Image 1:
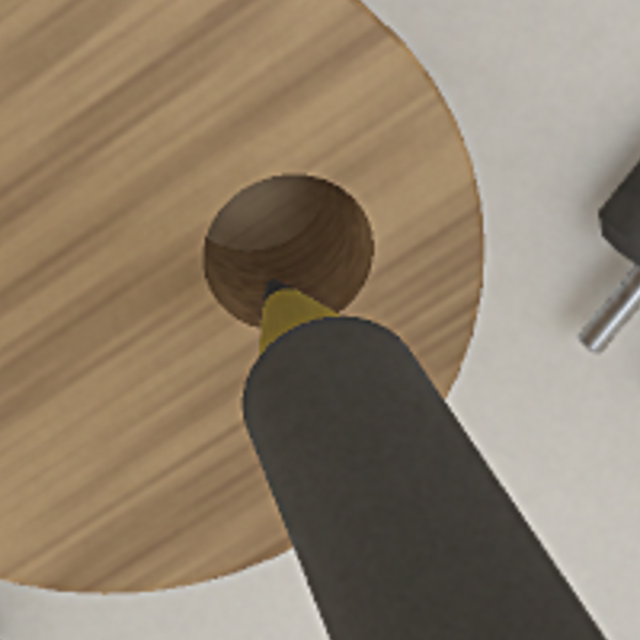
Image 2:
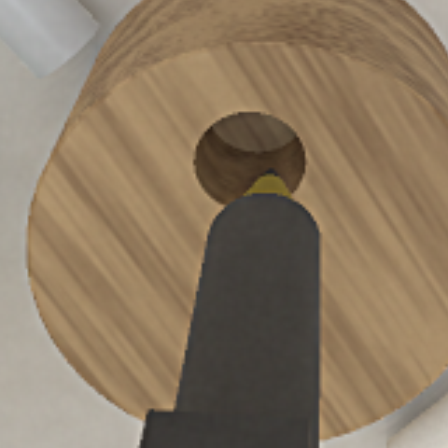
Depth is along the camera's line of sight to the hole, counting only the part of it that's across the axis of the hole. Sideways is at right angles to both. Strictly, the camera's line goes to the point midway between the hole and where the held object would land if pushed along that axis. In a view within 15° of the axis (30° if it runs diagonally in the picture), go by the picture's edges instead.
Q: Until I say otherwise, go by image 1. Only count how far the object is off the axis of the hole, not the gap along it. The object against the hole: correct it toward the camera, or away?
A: toward the camera
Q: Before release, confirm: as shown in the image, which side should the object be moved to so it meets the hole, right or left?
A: Right
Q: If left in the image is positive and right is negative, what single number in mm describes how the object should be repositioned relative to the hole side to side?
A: -3.2 mm
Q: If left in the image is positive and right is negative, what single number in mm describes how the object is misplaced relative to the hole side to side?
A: +3.2 mm
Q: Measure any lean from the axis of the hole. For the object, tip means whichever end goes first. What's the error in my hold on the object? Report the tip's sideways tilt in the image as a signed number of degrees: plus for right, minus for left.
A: -2.2°
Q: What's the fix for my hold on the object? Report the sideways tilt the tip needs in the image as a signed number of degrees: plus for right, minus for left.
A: 2.2°
